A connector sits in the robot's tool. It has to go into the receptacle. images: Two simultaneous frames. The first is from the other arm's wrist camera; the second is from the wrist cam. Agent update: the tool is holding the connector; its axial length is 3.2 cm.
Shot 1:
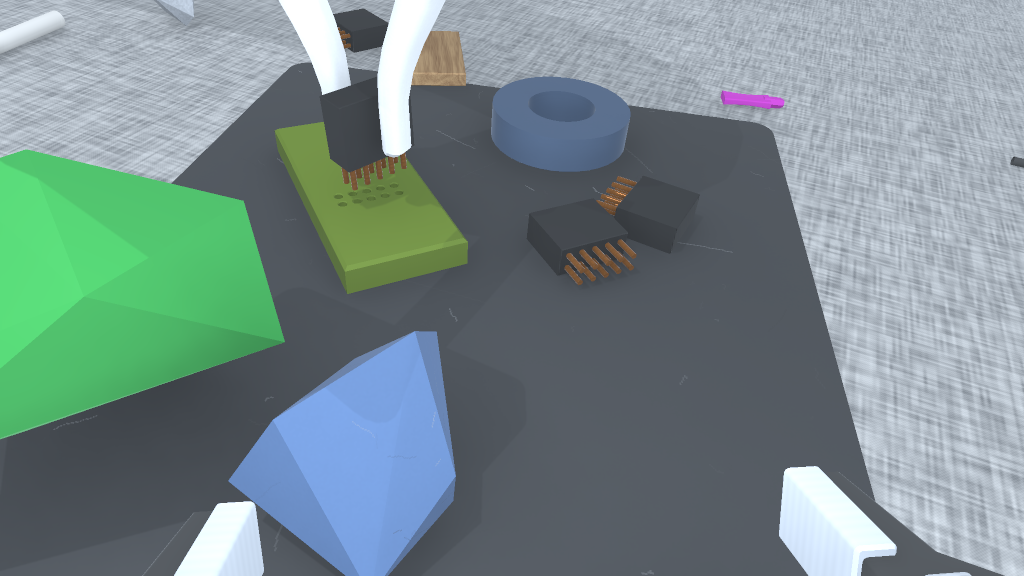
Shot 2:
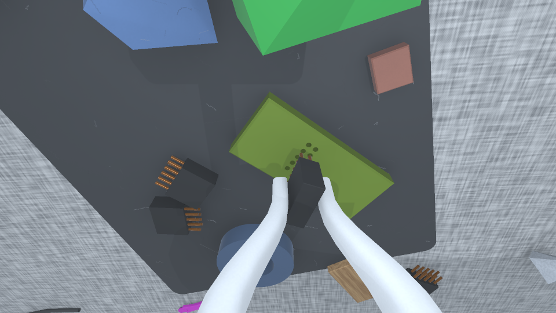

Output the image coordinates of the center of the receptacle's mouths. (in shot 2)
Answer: (301, 159)

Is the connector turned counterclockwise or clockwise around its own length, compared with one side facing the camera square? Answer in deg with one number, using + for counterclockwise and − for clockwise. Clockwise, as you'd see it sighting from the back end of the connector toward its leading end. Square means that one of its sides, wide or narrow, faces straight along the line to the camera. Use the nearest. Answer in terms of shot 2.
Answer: -28

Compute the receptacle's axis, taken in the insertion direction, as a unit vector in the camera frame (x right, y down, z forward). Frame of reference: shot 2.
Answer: [0.02, -0.55, 0.83]

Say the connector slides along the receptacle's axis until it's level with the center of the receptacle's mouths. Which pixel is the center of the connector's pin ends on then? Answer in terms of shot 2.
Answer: (298, 162)

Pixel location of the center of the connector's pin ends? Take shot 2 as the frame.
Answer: (298, 169)

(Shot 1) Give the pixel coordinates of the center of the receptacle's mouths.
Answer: (369, 194)

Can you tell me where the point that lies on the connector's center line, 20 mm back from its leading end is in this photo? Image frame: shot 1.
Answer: (369, 122)

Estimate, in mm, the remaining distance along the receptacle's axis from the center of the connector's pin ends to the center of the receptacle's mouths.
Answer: 7.3 mm

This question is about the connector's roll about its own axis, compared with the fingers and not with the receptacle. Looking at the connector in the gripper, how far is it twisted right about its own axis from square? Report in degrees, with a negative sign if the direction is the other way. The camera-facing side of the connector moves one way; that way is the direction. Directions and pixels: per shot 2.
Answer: 20

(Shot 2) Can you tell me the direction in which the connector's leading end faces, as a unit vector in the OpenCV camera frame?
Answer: [-0.01, -0.52, 0.86]

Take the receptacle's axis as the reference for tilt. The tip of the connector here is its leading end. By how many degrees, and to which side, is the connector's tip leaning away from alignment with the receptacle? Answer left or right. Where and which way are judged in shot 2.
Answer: 2 degrees, left

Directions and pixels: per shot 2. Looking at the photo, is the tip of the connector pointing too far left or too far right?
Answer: It's pointing too far left.

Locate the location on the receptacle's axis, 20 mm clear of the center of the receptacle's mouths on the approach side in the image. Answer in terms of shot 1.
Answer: (365, 143)

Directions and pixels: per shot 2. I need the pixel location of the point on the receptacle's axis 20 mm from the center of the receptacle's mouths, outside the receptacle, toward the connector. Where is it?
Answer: (303, 180)

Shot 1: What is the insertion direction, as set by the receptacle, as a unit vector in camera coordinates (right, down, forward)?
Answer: [-0.07, 0.76, 0.65]

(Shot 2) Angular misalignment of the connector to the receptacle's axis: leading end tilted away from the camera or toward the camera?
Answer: away

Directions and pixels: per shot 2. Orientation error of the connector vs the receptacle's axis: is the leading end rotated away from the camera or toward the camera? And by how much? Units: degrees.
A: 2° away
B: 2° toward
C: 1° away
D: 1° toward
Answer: A

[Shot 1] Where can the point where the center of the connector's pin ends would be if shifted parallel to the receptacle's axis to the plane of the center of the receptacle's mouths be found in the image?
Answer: (377, 192)

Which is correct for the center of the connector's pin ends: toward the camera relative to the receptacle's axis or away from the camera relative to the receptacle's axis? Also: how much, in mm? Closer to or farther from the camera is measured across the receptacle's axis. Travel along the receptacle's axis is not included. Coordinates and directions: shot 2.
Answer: 2.1 mm away

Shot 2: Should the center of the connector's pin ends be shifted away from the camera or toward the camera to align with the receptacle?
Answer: toward

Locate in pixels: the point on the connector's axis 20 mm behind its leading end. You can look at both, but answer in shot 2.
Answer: (301, 191)

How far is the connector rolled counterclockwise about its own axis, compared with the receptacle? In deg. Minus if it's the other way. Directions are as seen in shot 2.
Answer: 16

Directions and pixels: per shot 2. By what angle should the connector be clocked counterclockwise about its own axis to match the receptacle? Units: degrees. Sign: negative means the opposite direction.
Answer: -16

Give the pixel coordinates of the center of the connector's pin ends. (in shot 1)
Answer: (375, 174)

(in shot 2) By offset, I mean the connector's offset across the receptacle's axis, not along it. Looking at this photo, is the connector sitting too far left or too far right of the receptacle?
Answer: It's sitting too far left.

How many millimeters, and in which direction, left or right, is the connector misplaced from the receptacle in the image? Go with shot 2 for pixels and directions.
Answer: 2.0 mm, left

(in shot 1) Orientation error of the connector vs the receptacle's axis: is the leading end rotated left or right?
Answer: right

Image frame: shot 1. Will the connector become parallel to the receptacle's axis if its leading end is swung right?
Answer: no

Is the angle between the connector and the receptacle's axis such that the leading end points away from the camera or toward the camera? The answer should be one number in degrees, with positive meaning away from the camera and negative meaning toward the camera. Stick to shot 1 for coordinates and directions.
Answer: 1
